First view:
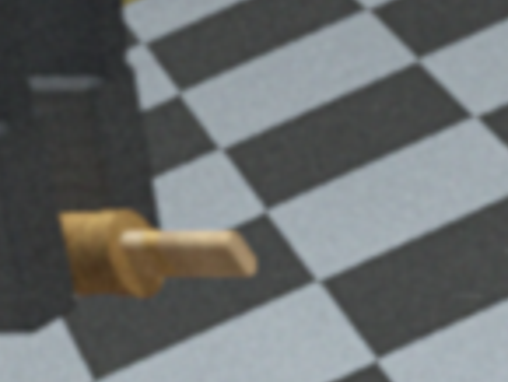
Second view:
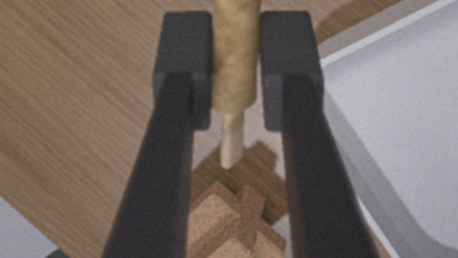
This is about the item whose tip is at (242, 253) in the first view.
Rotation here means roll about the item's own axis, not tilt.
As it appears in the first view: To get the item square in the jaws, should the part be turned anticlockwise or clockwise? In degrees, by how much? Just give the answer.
32 deg clockwise
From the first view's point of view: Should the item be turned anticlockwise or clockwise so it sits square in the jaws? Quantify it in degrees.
32 deg clockwise
